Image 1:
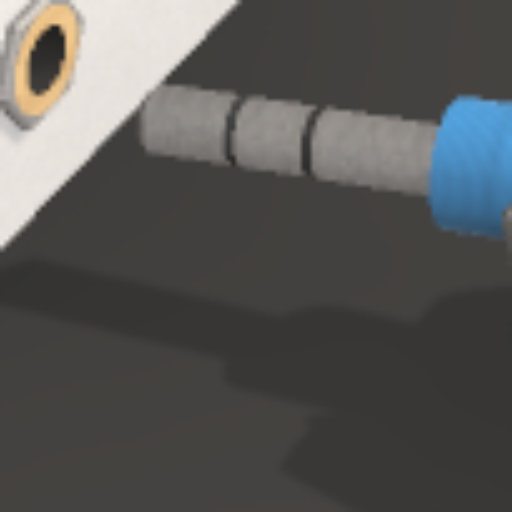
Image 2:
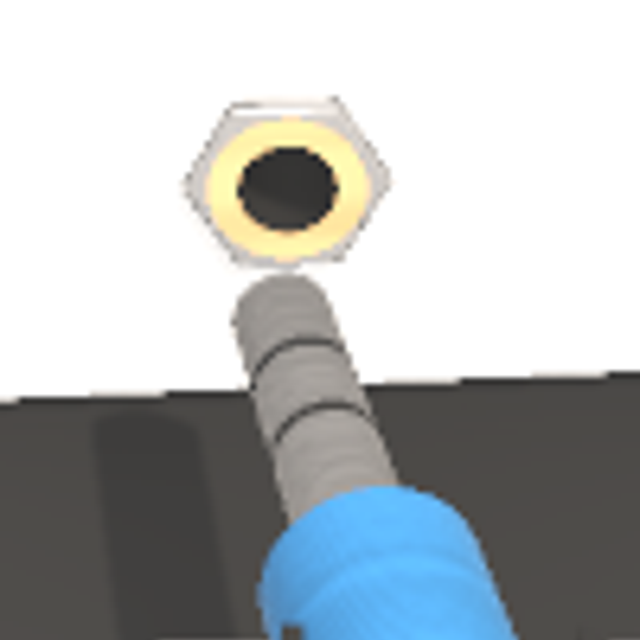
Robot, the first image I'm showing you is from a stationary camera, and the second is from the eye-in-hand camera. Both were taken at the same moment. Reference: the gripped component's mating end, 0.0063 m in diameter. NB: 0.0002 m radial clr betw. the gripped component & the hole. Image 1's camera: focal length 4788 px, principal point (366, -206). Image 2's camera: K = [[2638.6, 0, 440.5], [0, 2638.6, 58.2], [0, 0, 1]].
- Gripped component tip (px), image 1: (147, 116)
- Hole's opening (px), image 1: (46, 59)
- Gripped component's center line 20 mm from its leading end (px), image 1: (350, 147)
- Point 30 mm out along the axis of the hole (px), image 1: (327, 147)
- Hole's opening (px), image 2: (287, 189)
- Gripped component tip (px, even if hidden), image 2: (279, 310)
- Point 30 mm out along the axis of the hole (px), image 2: (300, 456)
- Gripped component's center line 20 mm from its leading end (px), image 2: (337, 481)
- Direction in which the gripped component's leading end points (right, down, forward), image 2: [-0.22, -0.40, 0.89]
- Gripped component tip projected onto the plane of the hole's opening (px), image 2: (276, 218)
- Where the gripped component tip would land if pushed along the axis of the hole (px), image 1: (43, 83)
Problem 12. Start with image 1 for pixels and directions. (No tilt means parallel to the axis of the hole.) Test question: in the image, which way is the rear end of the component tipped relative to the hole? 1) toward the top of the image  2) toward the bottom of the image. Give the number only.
1
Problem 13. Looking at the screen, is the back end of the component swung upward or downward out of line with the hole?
upward
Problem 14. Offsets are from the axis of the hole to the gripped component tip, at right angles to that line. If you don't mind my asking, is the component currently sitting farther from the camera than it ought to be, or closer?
farther
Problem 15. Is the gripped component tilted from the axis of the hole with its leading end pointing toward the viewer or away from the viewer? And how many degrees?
4° toward
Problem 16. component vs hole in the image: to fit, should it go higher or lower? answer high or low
high
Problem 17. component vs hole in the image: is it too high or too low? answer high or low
low
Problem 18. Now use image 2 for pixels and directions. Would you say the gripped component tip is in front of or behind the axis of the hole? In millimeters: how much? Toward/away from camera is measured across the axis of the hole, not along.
2 mm behind
